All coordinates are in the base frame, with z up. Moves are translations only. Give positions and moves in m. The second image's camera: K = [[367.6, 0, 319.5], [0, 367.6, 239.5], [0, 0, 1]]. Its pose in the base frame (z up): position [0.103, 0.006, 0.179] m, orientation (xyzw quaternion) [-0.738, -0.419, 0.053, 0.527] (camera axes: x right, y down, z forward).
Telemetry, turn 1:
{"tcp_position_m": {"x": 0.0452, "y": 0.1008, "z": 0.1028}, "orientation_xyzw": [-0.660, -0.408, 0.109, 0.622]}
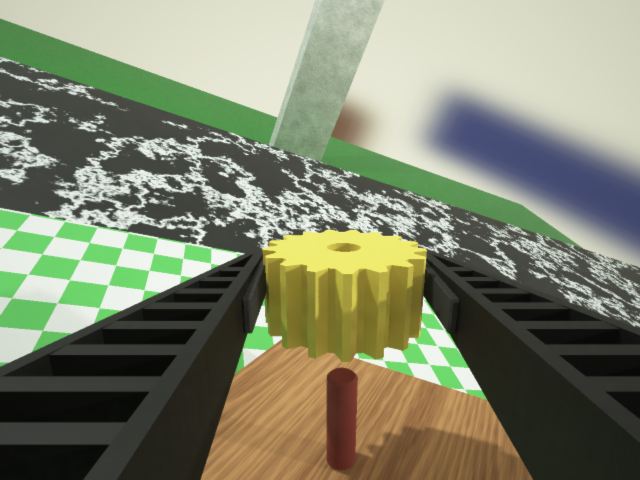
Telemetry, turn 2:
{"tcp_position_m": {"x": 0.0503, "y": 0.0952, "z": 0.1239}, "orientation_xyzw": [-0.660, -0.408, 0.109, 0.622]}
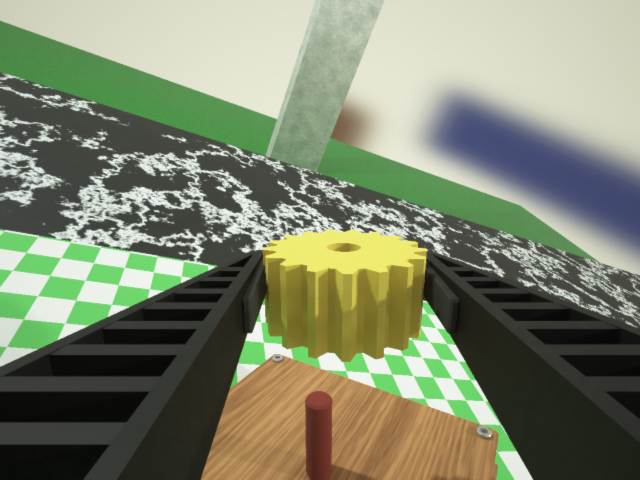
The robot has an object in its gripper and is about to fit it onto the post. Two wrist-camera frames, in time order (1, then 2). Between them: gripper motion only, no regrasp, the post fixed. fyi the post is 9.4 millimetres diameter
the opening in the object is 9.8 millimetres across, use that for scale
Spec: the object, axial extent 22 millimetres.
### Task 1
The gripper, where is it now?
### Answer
{"x": 0.0503, "y": 0.0952, "z": 0.1239}
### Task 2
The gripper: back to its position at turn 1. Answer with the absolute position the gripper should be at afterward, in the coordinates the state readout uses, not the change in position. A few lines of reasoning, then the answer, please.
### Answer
Now at {"x": 0.0503, "y": 0.0952, "z": 0.1239}
Move by {"x": -0.0051, "y": 0.0056, "z": -0.0211}
x: 0.0503 - 0.0051 = 0.0452
y: 0.0952 + 0.0056 = 0.1008
z: 0.1239 - 0.0211 = 0.1028
So: {"x": 0.0452, "y": 0.1008, "z": 0.1028}
